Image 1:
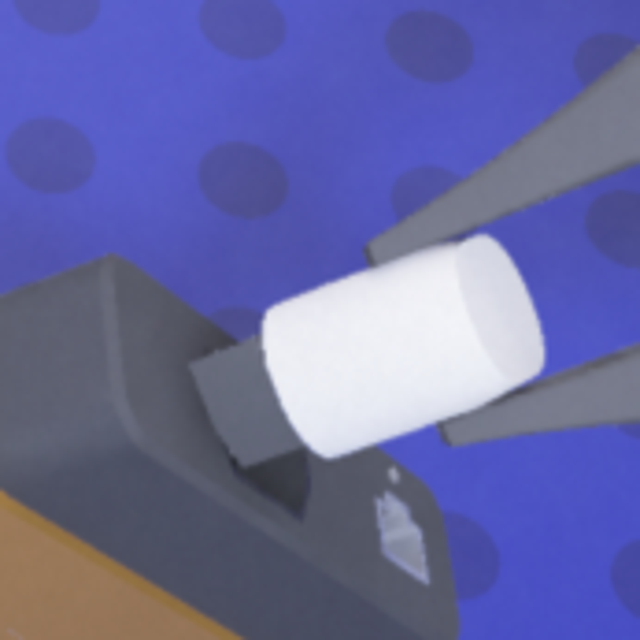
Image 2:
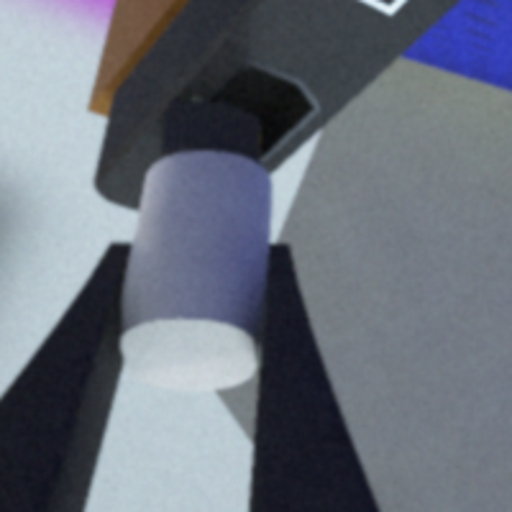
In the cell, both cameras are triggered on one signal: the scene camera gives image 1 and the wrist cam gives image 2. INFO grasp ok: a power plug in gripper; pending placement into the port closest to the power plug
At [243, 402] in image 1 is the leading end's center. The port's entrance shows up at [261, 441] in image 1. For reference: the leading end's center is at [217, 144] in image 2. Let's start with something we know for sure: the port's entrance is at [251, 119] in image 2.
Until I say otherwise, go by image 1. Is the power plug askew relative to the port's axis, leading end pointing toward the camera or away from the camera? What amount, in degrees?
away, 1 degree
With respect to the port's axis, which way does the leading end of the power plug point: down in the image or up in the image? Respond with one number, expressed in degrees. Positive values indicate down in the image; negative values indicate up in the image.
2
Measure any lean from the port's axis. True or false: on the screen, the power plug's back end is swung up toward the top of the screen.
True
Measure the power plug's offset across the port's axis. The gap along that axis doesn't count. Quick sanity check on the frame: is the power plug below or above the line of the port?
Above
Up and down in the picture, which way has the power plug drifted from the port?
Up
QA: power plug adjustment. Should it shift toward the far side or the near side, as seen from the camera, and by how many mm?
Far side, 5.2 mm
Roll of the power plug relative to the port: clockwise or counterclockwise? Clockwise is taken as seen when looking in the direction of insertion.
counterclockwise
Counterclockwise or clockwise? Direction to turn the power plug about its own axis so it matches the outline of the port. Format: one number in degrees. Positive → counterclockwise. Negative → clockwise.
-32
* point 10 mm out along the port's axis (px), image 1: [332, 419]
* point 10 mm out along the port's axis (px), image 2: [248, 170]
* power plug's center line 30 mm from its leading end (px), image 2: [194, 321]
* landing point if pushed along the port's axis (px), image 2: [218, 137]
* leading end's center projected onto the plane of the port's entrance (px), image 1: [232, 406]
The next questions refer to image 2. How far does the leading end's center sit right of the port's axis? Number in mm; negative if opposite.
-5.4
